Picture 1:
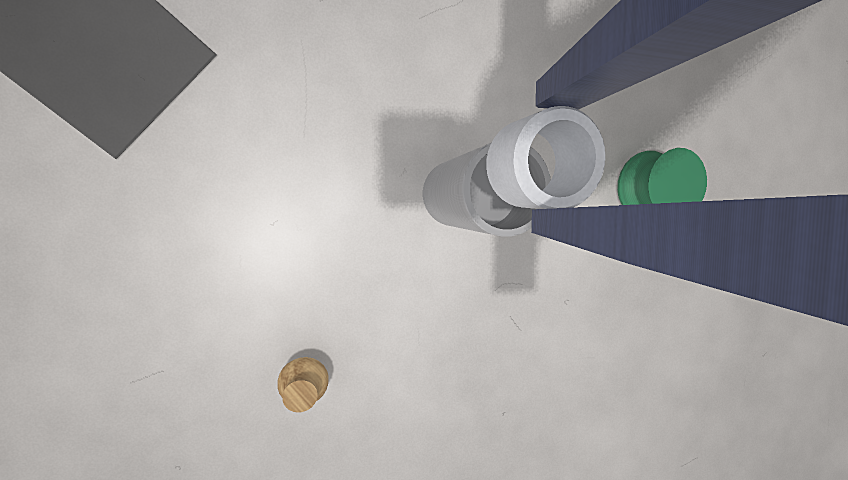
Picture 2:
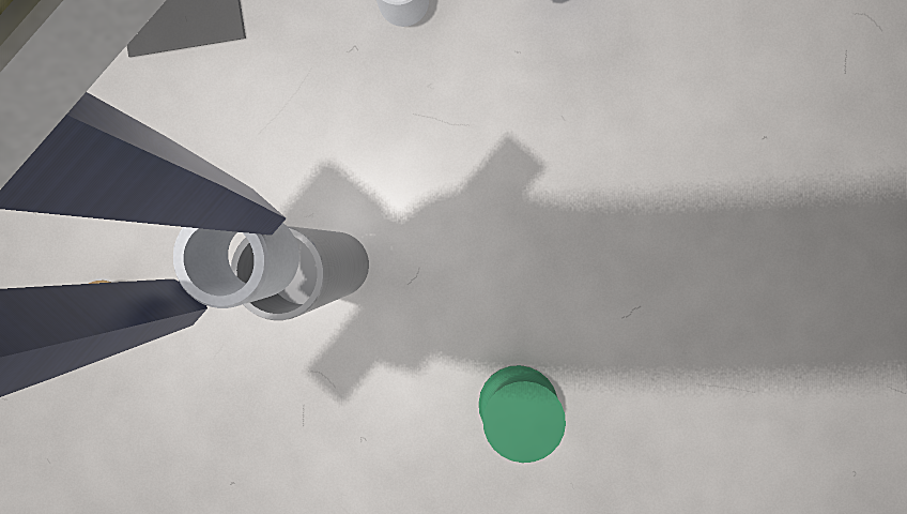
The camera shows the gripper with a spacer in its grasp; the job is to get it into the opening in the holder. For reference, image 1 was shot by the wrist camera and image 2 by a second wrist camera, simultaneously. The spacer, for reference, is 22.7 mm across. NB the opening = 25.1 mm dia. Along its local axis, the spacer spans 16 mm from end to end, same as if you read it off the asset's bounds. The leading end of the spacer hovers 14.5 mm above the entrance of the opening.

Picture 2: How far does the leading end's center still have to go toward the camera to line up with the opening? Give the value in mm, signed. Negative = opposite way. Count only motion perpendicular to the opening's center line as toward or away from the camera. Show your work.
Picture 2: leading end at (258, 255), opening at (276, 273)
Picture 1: leading end at (526, 164), opening at (508, 188)
Let g be the gap along the axis, d the offset away from picture 2's camera, and s the offset downward in picture 2
s ≈ -5.5 mm
In picture 2 it looks 3.9 mm out along the axis: 0.45 g + 0.89 d + 0.04 s = 3.9
In picture 1 it looks 5.1 mm out along the axis: 0.44 g - 0.69 d + 0.58 s = 5.1
Solving: g = 14.6 mm, d = -2.7 mm
Answer: -2.7
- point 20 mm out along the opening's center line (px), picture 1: (544, 185)
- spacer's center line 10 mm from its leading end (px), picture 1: (547, 161)
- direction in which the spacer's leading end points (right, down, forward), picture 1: [-0.22, -0.14, 0.97]
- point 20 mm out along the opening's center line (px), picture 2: (238, 278)
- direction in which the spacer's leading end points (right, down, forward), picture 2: [0.05, -0.06, 1.00]
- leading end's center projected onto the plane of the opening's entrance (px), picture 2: (283, 254)
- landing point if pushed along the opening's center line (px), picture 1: (503, 169)
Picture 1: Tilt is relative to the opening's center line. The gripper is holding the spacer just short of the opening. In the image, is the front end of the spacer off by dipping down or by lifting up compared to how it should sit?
up
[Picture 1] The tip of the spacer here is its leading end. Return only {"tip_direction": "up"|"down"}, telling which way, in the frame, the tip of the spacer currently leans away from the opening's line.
{"tip_direction": "up"}
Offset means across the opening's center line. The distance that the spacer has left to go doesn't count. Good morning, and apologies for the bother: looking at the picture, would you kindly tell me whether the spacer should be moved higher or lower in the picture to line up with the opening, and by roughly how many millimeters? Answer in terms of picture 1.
Lower, by 6.0 mm
